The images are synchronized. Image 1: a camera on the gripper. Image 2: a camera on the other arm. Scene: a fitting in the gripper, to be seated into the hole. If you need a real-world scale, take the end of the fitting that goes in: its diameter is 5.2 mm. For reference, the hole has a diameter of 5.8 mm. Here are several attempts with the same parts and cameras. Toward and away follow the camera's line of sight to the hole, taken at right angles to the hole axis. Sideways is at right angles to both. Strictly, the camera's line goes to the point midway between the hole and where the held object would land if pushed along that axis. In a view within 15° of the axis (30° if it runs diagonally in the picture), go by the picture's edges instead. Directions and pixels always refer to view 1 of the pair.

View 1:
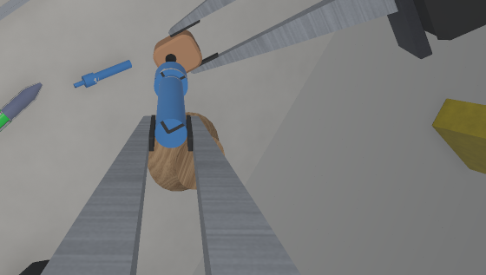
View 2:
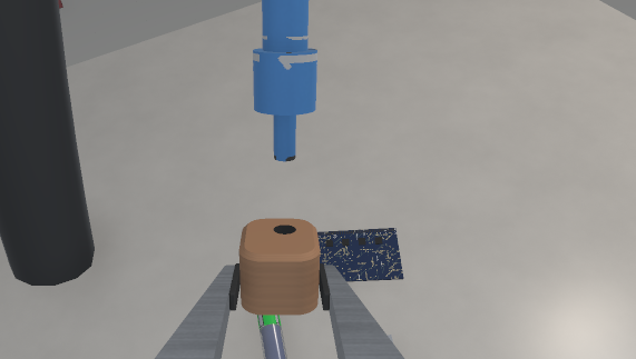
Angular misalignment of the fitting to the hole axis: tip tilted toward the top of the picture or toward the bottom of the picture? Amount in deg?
0.0 degrees
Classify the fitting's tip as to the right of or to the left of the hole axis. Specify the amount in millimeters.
0.0 mm
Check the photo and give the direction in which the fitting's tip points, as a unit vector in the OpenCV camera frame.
[0.01, -0.34, 0.94]

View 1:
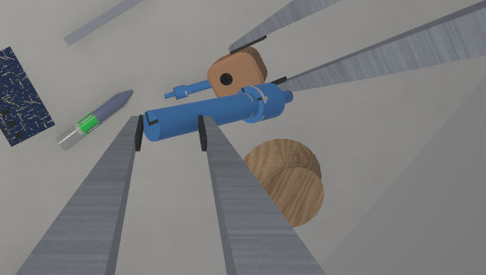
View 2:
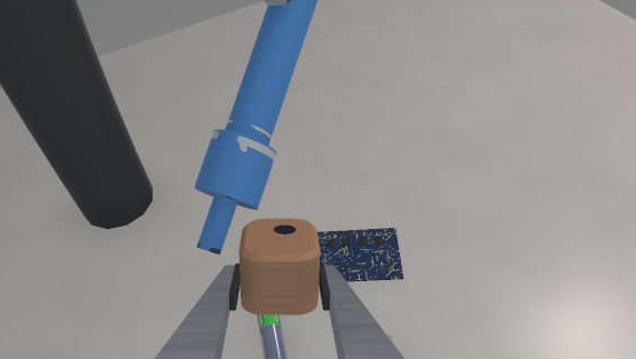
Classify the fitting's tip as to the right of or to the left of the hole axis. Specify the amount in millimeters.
right, 26.7 mm
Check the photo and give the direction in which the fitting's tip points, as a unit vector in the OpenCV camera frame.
[0.80, -0.13, 0.59]

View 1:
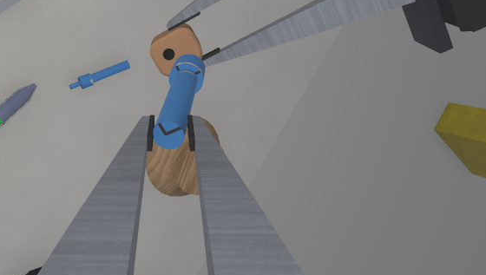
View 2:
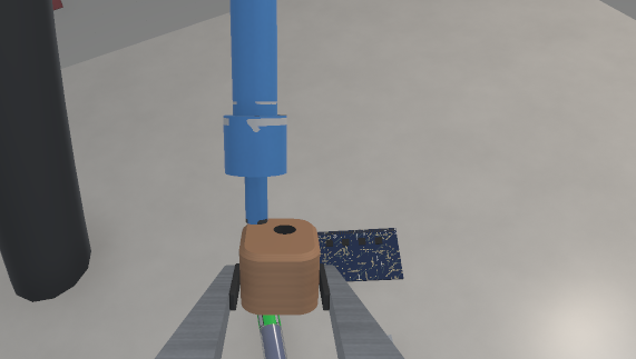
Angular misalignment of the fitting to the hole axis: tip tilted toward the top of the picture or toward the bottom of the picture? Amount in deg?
up, 5.0 degrees
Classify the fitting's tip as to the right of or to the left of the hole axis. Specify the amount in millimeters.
right, 10.7 mm
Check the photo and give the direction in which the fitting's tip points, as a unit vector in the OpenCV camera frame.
[0.16, -0.40, 0.90]
